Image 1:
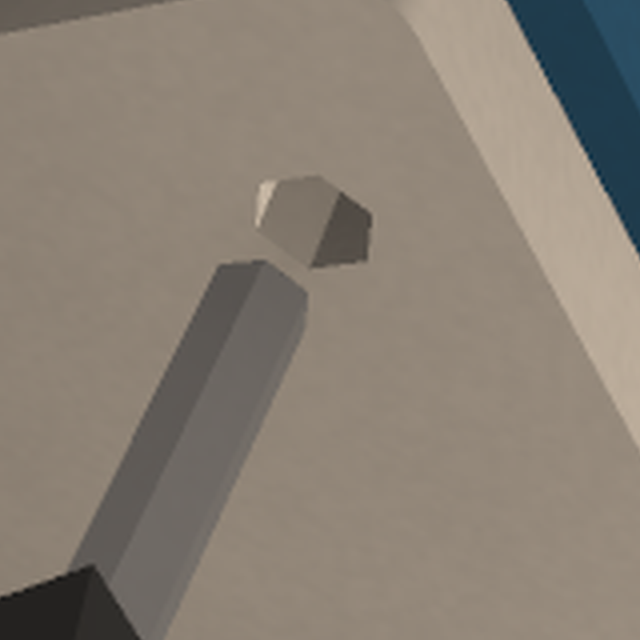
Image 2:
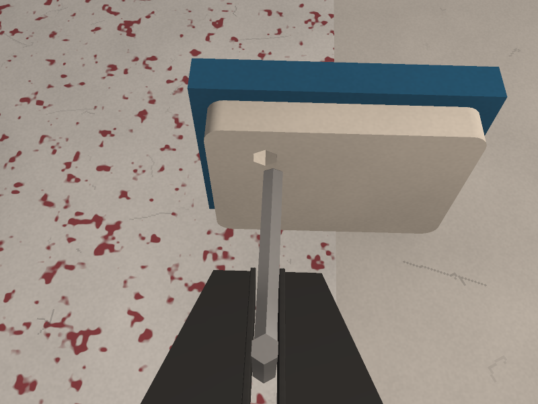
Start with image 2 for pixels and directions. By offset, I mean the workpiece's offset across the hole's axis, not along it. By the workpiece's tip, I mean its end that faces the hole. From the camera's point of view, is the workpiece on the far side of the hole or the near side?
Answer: The far side

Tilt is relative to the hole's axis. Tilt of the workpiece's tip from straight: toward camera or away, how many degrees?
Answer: Toward, 2°

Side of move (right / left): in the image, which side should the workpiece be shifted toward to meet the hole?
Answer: Left
